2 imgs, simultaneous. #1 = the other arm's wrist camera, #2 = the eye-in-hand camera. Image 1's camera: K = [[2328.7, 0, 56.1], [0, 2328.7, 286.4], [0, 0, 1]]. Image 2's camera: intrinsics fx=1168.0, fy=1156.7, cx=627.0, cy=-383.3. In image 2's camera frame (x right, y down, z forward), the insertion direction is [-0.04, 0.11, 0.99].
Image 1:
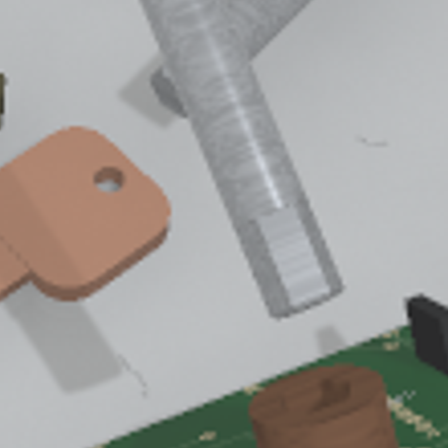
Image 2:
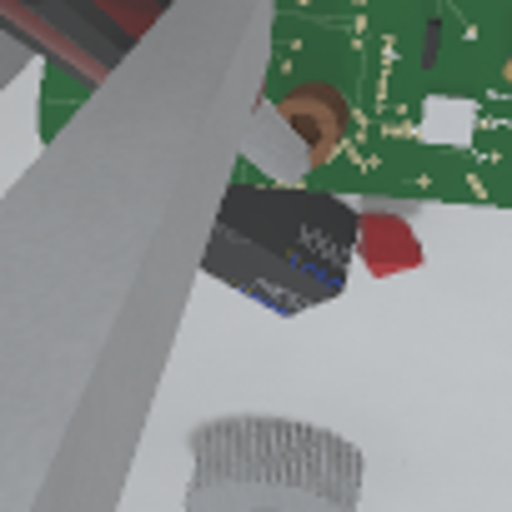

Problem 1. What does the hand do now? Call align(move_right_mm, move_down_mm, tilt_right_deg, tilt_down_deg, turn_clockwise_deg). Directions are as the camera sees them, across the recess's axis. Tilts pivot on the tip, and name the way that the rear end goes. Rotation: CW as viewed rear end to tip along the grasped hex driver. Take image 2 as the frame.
align(-0.6, -2.1, -3, 27, -11)
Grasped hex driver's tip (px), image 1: [309, 306]
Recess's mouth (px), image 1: [315, 395]
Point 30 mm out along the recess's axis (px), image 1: [251, 126]
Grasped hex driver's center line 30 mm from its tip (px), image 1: [197, 38]
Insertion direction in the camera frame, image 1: [0.25, 0.91, 0.34]
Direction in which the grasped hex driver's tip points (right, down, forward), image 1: [0.37, 0.92, -0.11]
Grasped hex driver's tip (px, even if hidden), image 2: [291, 163]
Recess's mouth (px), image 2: [301, 133]
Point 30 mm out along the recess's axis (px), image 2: [260, 190]
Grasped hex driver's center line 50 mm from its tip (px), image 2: [239, 113]
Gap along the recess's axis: 10 mm
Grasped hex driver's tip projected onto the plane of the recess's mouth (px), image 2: [304, 144]
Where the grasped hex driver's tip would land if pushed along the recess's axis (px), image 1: [331, 398]

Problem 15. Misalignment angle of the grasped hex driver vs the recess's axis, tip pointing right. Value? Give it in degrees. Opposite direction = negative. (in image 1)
9

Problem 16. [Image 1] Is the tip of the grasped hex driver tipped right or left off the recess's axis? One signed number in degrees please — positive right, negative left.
9
